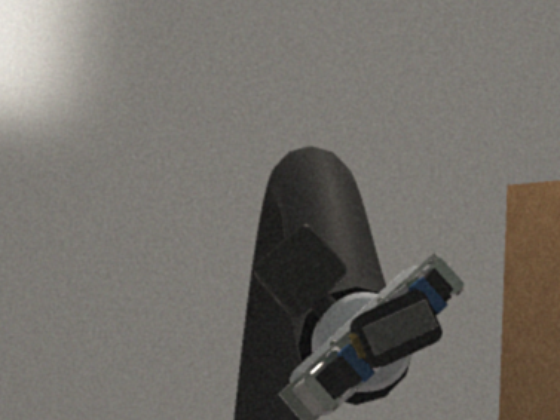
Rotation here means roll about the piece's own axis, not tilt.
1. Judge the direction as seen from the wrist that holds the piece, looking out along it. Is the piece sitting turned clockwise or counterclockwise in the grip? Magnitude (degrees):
Counterclockwise, 18 deg
